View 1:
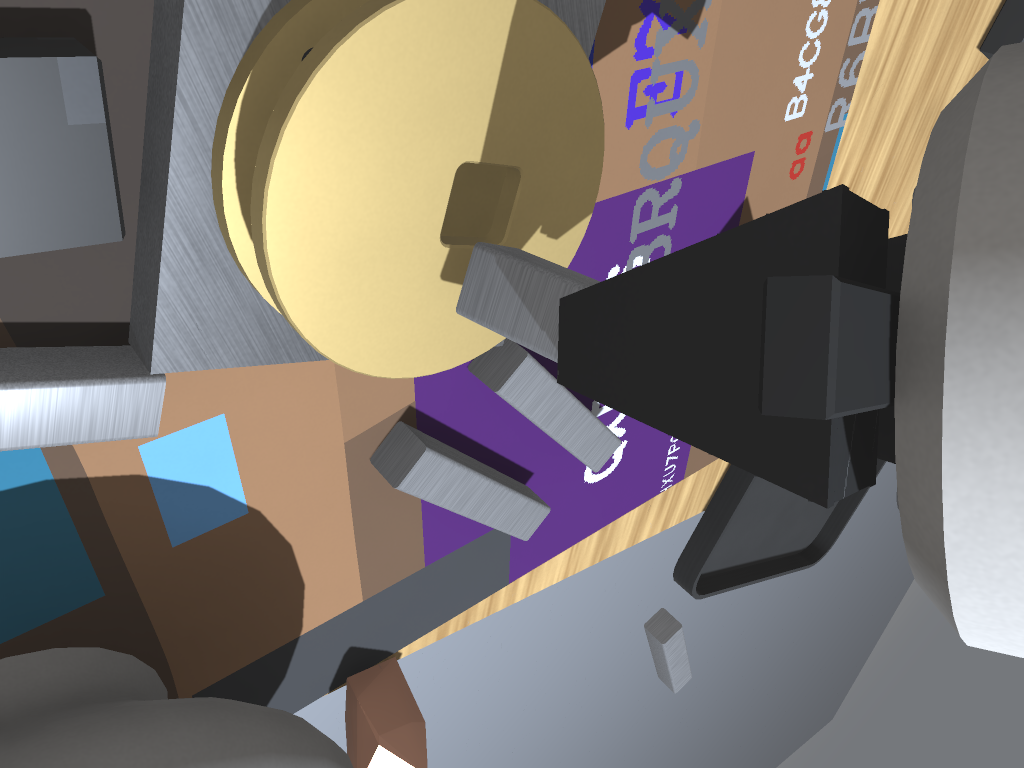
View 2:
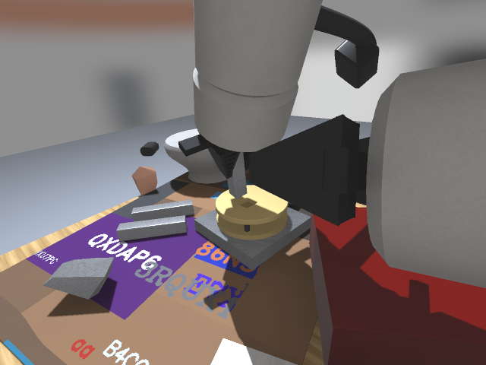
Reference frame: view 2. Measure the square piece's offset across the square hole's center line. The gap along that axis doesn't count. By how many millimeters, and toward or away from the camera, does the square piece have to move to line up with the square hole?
8.4 mm toward the camera.
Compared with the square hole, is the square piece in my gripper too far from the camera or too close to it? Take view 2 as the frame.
It's too far from the camera.
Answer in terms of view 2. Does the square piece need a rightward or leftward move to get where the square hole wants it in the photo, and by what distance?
Rightward, 7.8 mm
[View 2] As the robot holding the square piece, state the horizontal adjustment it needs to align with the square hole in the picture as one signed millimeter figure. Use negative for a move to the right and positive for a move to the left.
-7.8 mm
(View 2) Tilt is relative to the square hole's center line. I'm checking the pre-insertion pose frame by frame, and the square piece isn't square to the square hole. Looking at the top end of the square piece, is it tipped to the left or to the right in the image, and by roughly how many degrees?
To the left, about 3°
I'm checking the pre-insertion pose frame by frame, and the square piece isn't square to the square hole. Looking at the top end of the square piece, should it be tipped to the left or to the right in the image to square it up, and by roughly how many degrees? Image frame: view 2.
To the right, about 3°
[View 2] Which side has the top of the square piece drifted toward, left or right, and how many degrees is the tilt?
Left, 3°
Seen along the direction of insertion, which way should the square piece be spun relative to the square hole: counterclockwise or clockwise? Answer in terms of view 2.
It should be spun counterclockwise.
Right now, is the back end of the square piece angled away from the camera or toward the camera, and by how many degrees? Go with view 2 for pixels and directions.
Toward the camera, 10 degrees
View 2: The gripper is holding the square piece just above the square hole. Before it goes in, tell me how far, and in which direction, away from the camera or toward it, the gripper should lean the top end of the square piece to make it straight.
10 degrees, away from the camera
